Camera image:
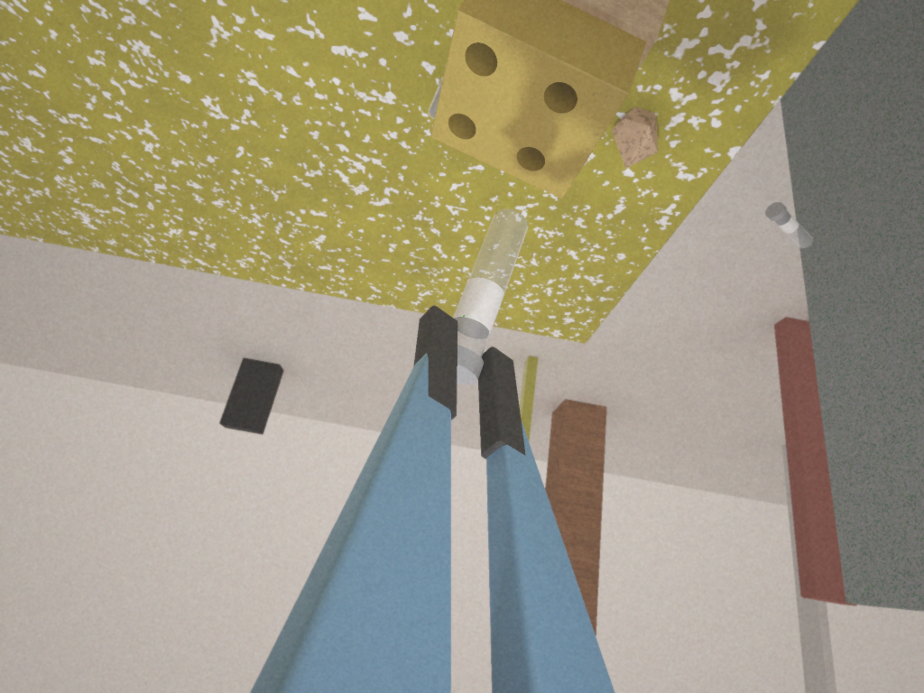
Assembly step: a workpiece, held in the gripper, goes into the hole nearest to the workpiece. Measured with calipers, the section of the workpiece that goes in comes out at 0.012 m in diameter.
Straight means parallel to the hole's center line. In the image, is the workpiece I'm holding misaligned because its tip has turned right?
No
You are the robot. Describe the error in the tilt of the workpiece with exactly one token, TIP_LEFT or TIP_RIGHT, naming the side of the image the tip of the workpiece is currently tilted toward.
TIP_LEFT
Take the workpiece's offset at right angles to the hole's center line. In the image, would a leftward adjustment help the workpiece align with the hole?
Yes
